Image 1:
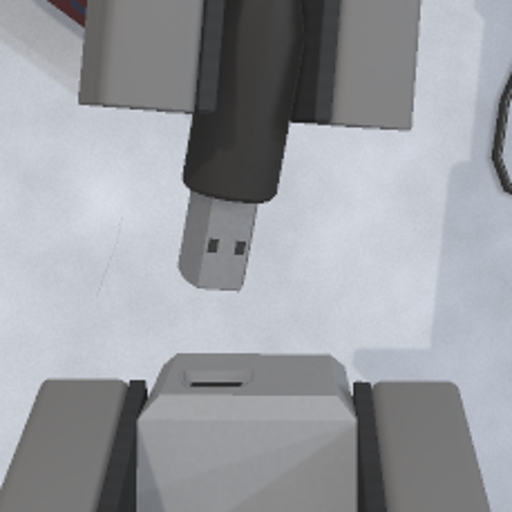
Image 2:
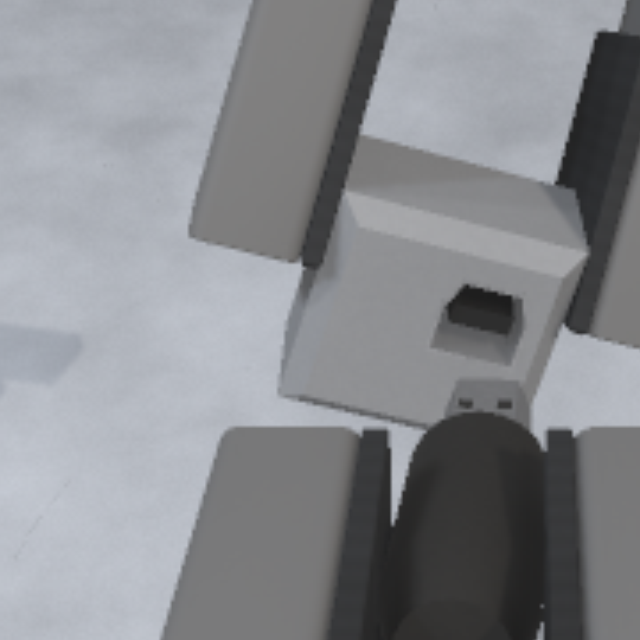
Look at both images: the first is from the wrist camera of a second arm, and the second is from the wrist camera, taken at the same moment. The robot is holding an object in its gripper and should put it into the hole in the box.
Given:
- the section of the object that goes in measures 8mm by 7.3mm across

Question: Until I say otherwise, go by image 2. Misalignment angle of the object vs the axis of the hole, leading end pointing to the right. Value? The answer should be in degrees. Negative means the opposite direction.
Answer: 6
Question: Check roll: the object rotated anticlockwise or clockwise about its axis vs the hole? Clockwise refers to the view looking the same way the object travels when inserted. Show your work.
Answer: Across its leading end, its midline runs from [446, 414] to [531, 416]
Matched to the hole, that would run from [448, 402] to [529, 428]
So it's rolled about 18° anticlockwise
=> Anticlockwise
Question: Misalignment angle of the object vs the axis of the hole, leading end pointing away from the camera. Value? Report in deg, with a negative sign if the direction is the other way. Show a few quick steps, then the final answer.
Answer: If it were straight, the object would be seen about 35° from end-on
It's seen about 25° from end-on
Its tail end leans 35 - 25 = 10° nearer to the camera, so its leading end points further from the camera
=> 10
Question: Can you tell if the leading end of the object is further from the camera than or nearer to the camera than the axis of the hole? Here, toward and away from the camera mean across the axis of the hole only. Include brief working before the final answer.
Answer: Image 2: leading end at [488, 415], hole at [481, 324]
Image 1: leading end at [212, 280], hole at [216, 378]
Let g be the gap along the axis, d the offset away from image 2's camera, and s the offset to the right in image 2
s ≈ -0.1 mm
In image 2 it looks 8.3 mm out along the axis: 0.53 g + 0.85 d = 8.3
In image 1 it looks 12.1 mm out along the axis: 0.96 g + 0.25 d - 0.08 s = 12.1
Solving: g = 12.0 mm, d = 2.3 mm
=> Further
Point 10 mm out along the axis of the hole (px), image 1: [217, 298]
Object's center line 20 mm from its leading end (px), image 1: [239, 129]
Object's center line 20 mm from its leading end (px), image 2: [472, 522]
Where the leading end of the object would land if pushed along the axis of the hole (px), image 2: [482, 345]
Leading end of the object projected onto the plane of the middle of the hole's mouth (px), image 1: [211, 373]
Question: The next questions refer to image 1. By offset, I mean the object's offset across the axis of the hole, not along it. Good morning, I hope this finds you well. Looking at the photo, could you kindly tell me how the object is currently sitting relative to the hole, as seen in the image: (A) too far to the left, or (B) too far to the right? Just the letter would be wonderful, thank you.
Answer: A
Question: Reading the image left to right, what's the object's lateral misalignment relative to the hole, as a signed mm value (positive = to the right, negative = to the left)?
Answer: -0.7 mm
